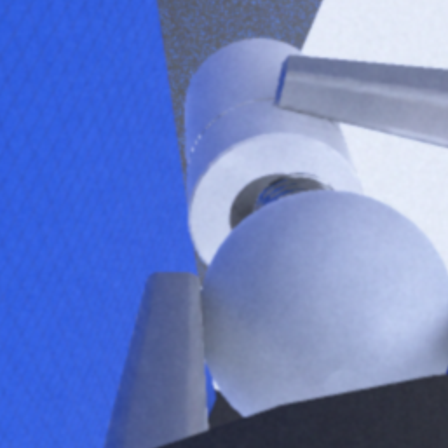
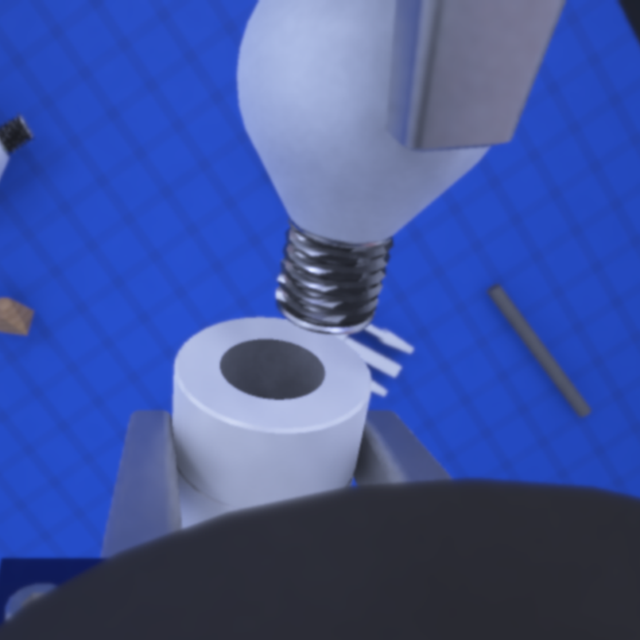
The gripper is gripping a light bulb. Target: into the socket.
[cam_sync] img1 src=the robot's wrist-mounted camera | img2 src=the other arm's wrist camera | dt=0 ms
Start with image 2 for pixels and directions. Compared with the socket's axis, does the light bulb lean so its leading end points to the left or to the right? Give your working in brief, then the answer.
Leading end at (323, 310)
30 mm back along its center line: (378, 49)
If it were straight, that would be at (363, 49)
The difference has a component of 14.9 px to the right
At about 10.48 px/mm, that's 14.9 / 10.48 = 1.4 mm
Its rear end leans asin(1.4 / 30) = 3° that way, so its leading end points to the left
Final answer: Left
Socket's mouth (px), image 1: (277, 217)
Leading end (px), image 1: (297, 214)
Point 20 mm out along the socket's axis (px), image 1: (290, 290)
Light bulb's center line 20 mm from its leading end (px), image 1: (316, 285)
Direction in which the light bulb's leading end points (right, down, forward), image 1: [-0.02, -0.44, 0.90]
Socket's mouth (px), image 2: (272, 367)
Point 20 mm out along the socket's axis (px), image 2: (289, 222)
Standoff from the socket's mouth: 9.0 mm
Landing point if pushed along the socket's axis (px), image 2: (314, 371)
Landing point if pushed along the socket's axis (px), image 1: (290, 184)
